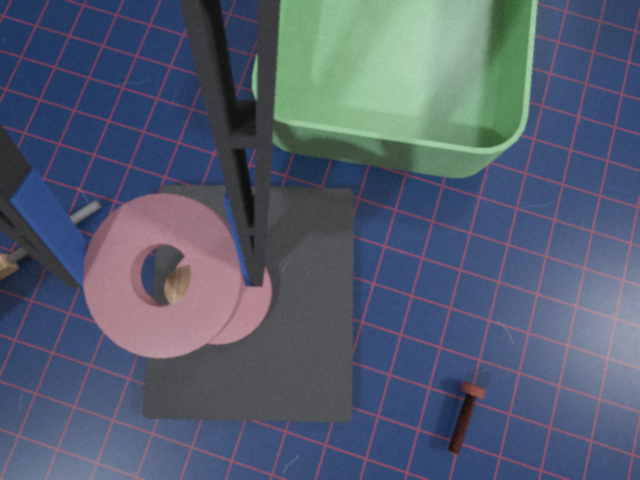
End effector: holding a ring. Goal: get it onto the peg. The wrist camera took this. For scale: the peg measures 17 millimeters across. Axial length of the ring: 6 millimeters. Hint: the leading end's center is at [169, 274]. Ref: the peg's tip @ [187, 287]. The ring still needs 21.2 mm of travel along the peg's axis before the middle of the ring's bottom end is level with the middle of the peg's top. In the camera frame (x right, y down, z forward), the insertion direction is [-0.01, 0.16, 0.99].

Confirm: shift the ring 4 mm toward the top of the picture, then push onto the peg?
Not yet. That move goes the wrong way. Tilt the ring's back end 7° toward the top of the picture and 4° toward the viewer, pivoting on its leading end. Shift the ring 4 mm toward the bottom of the picture. Then push it straight on.
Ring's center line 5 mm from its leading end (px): [162, 274]
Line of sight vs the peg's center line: 18°
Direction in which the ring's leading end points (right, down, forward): [0.09, 0.04, 1.00]
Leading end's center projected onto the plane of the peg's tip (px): [189, 278]
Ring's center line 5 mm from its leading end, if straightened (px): [163, 273]
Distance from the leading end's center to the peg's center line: 4 mm
